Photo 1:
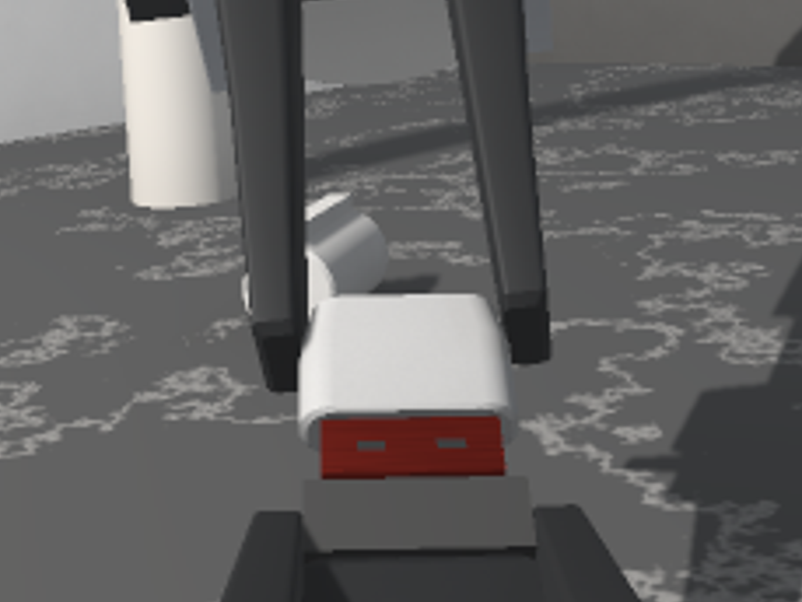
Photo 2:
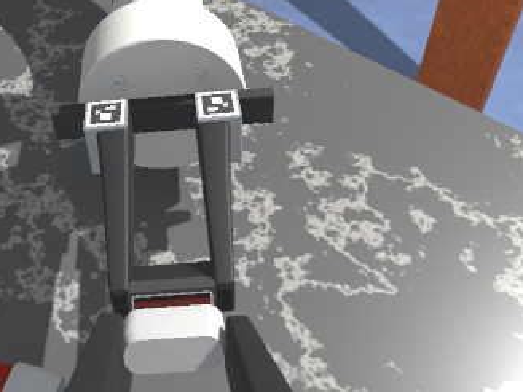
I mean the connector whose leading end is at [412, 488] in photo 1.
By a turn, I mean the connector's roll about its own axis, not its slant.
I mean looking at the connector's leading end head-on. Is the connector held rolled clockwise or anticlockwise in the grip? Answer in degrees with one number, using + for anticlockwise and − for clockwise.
-6
